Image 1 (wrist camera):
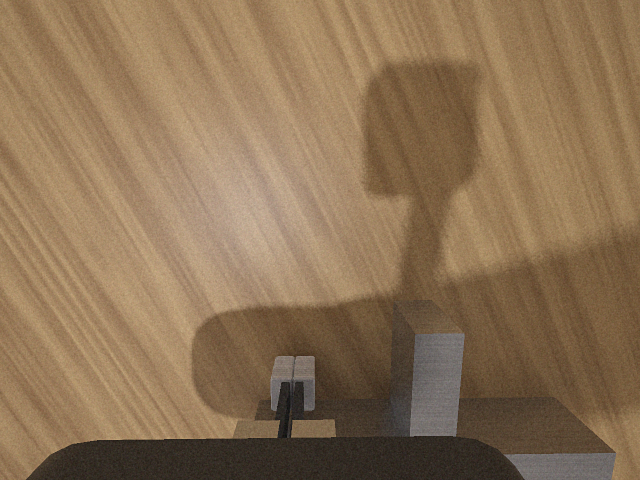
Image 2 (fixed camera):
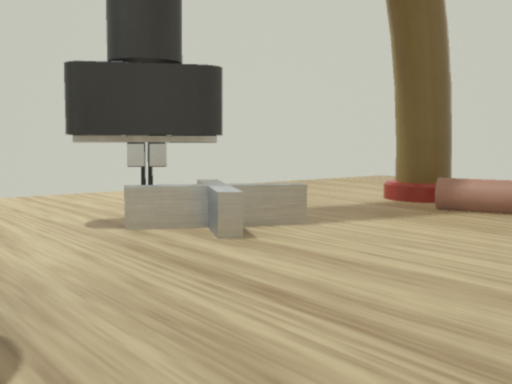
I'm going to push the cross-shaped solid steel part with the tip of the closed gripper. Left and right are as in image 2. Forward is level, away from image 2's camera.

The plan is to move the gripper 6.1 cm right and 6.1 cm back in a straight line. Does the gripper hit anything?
Yes.
